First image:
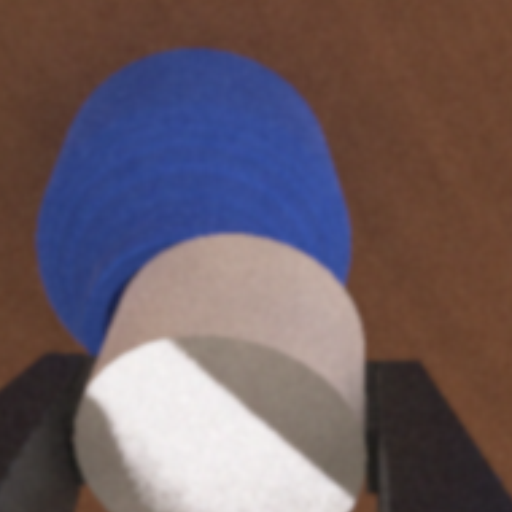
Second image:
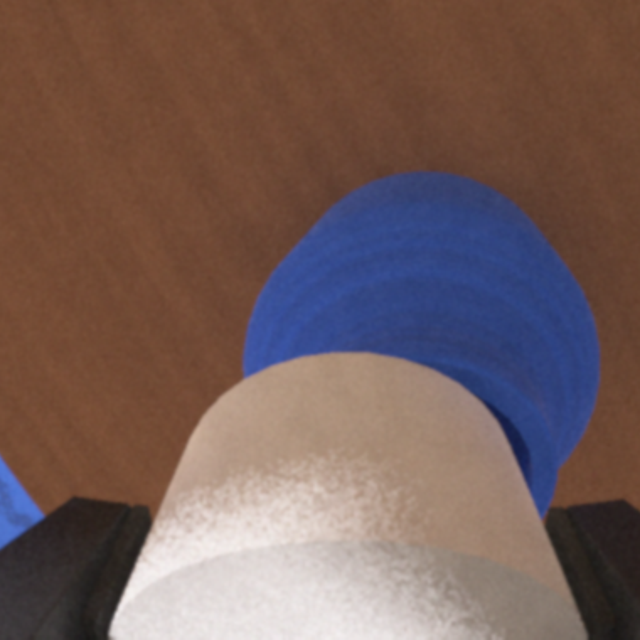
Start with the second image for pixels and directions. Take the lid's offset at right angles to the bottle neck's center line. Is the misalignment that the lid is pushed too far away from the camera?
Yes

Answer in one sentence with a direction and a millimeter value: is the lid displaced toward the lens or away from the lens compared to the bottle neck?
It is displaced 0.7 mm away from the lens.

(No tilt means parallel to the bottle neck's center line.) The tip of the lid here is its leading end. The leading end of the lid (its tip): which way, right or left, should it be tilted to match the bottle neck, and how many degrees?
Right, 7.6°

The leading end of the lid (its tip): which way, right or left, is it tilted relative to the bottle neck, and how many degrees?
Left, 7.6°

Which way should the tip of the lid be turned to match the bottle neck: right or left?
Right

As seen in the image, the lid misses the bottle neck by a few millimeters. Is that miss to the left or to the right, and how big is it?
To the left, 7.9 mm

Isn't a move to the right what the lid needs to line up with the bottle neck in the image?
Yes

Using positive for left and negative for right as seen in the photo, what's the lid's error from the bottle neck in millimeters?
+7.9 mm
